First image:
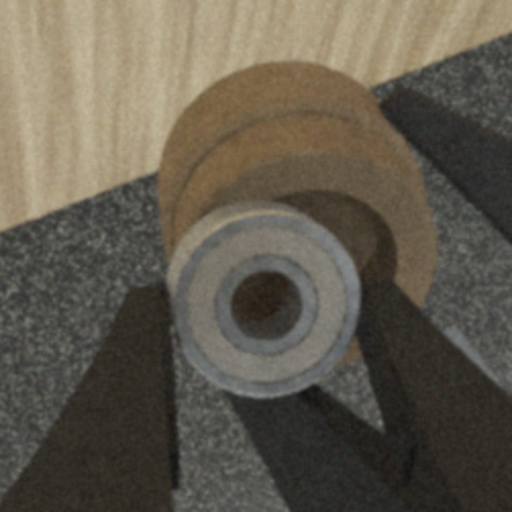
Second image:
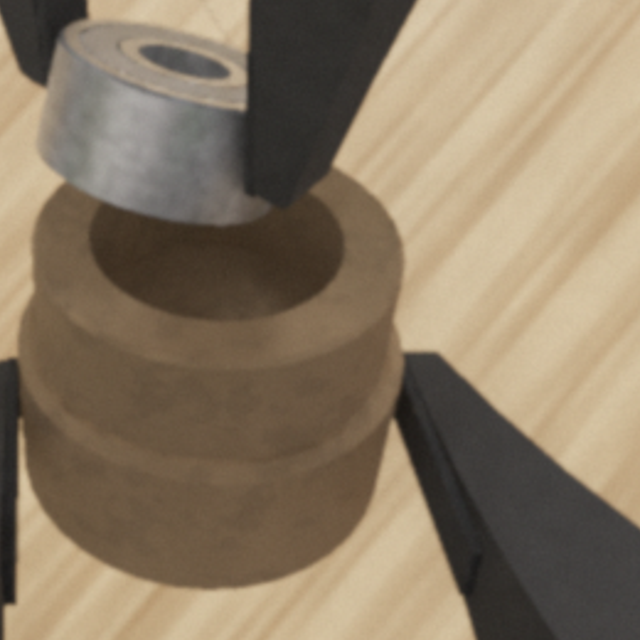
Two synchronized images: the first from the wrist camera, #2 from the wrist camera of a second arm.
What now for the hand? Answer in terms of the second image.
Tilt the held ball bearing's tail end 12.7° left and 14.9° towards the camera, pivoting on its leading end. Shift the held ball bearing 4.9 mm right and 3.8 mm towards the camera. Then push it straight in.
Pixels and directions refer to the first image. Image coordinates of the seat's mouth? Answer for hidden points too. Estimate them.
(308, 269)
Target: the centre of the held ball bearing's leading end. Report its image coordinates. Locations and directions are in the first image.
(254, 287)
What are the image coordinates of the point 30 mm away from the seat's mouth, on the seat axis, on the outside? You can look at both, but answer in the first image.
(369, 455)
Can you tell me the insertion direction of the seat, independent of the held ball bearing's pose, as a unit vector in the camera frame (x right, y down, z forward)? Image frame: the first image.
[-0.02, -0.50, 0.86]
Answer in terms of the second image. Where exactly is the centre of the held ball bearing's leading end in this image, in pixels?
(154, 168)
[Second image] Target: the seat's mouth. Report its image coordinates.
(215, 236)
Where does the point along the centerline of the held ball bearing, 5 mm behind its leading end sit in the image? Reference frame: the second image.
(172, 106)
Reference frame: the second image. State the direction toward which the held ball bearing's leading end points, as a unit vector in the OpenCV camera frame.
[-0.22, 0.85, 0.49]
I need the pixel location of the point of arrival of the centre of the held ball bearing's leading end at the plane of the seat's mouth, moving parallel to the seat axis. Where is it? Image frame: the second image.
(152, 203)
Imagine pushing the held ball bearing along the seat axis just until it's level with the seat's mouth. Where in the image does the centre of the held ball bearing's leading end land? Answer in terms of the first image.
(251, 272)
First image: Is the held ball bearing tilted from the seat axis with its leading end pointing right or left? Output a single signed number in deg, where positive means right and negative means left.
-5.9
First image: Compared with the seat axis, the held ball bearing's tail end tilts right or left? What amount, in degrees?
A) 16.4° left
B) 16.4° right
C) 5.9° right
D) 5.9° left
C
